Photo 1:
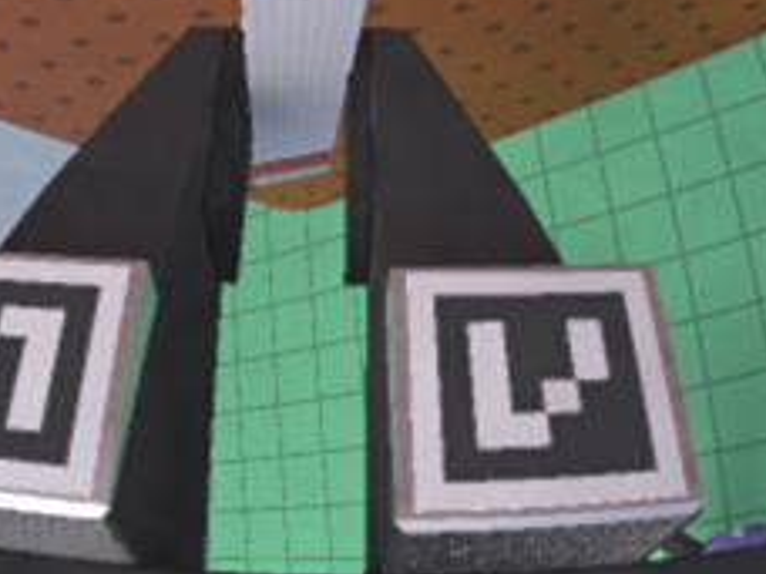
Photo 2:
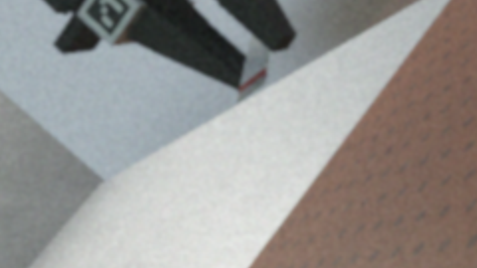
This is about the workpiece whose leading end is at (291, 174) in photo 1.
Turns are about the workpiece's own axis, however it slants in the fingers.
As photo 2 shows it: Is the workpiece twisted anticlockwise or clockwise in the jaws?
Clockwise

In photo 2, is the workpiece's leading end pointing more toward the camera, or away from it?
Toward

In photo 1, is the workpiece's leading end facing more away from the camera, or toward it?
Away
